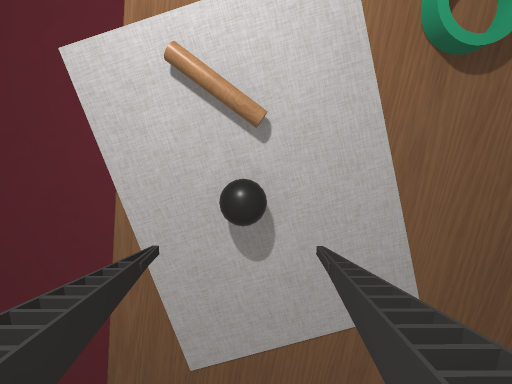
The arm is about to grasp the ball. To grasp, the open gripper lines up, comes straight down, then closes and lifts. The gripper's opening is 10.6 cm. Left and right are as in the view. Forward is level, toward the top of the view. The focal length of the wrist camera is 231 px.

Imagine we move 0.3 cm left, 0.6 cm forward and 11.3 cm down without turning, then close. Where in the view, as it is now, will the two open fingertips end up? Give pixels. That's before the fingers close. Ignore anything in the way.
(195, 203) and (287, 204)

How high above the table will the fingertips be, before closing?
3.1 cm

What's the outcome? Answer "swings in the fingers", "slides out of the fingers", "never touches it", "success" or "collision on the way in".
success
